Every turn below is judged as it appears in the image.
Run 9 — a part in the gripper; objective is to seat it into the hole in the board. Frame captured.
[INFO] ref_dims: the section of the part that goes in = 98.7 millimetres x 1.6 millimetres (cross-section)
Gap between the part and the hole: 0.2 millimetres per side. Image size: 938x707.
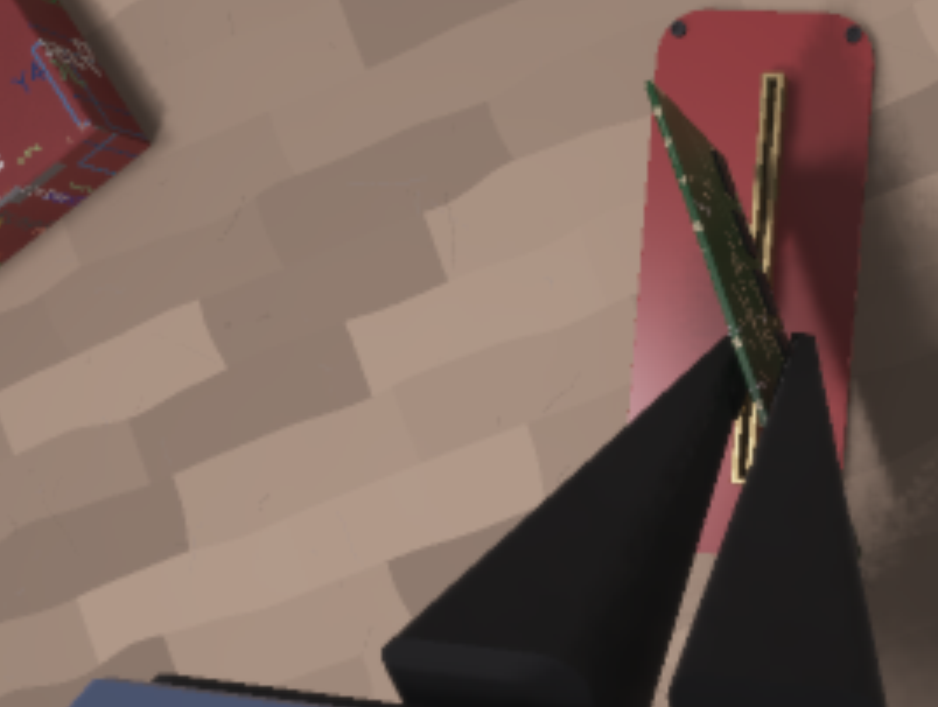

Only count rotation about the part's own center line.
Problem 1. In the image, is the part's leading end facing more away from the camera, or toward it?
away
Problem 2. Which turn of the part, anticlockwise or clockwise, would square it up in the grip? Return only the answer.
clockwise
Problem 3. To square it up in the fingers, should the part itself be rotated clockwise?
yes
